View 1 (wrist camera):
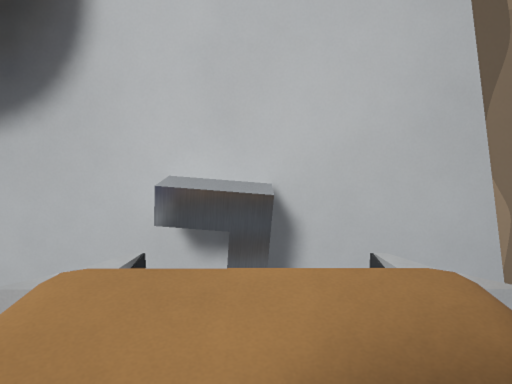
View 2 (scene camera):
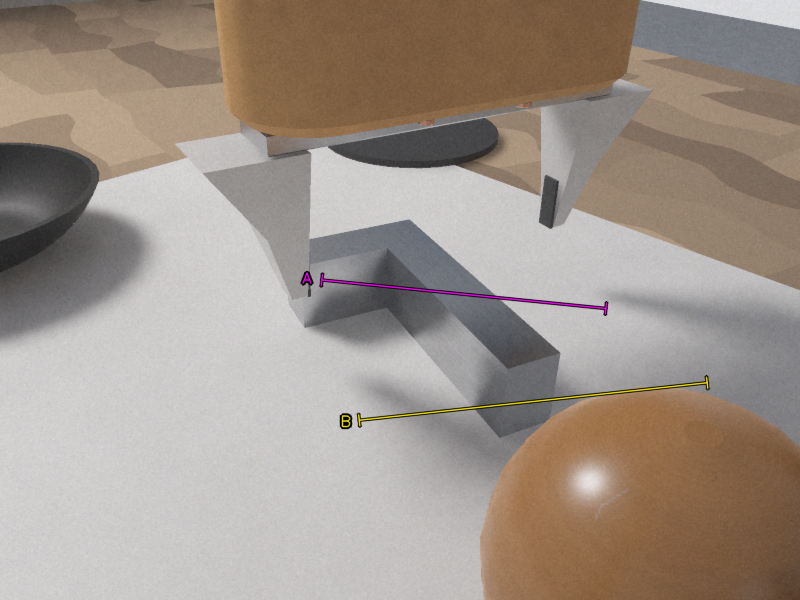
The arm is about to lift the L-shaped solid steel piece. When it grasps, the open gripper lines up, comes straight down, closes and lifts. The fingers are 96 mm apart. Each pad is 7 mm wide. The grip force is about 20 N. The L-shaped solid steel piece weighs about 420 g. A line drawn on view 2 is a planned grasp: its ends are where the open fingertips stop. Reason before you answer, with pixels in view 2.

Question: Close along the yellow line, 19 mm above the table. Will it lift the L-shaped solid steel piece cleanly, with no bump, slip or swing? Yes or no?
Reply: Open fingertips: [359, 420] and [707, 382]
Way in: clear.
Between the pads: nothing. They close 4 mm to the side of it.
Answer: No
